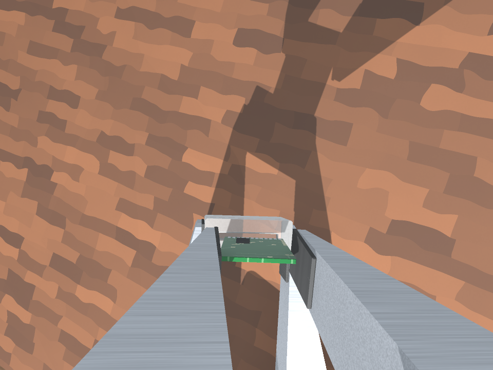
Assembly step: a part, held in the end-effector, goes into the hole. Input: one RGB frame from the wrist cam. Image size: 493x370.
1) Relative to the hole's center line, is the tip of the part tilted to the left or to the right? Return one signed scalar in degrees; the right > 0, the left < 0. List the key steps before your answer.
Tip at (253, 239)
30 mm back along its center line: (255, 250)
If it were straight, that would be at (264, 249)
The difference has a component of 9.0 px to the left
At about 2.68 px/mm, that's 9.0 / 2.68 = 3.4 mm
Its rear end leans asin(3.4 / 30) = 7° that way, so its tip points to the right
Final answer: 7
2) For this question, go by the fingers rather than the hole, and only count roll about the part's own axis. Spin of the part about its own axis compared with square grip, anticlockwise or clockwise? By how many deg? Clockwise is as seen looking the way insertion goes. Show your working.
Across its tip, its midline runs from (224, 238) to (282, 240)
Square in the fingers, that would run from (224, 238) to (282, 240)
So it's rolled about 0°
Final answer: 0°
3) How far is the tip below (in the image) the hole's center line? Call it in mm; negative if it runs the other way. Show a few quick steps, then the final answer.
Tip at (253, 239), hole at (248, 236)
Gap along the axis ≈ 2.1 mm
Pushed straight in, it lands at (253, 238)
Its miss has a component of 1.8 px toward the bottom of the picture
Scale that way ≈ 2.24 px/mm
Offset = 1.8 / 2.24 = 0.8 mm
Final answer: 0.8
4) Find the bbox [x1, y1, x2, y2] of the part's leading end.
[224, 236, 282, 242]
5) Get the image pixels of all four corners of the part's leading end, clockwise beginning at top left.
(224, 236), (282, 238), (282, 242), (224, 240)
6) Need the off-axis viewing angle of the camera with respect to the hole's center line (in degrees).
10
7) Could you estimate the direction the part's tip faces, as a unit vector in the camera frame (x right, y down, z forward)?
[-0.01, -0.01, 1.00]
